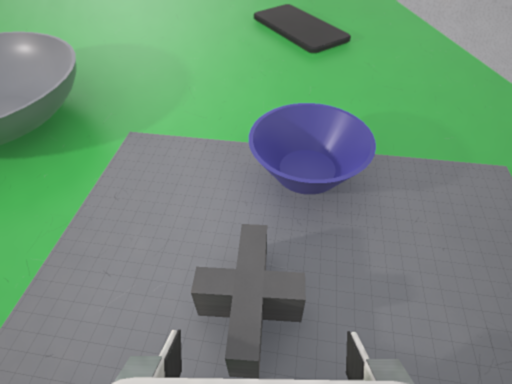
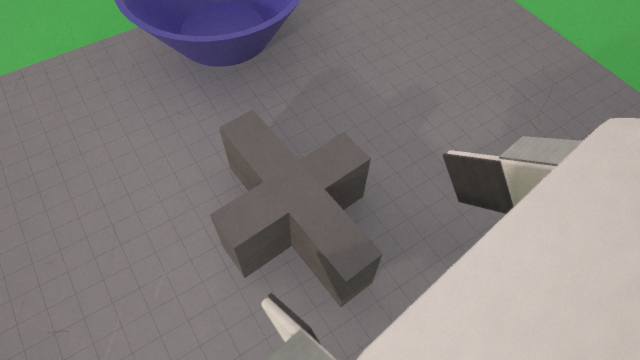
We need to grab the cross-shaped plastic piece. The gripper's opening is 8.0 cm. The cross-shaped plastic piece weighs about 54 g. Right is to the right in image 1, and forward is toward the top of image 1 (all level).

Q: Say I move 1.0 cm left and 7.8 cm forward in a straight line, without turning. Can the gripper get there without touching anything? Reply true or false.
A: true
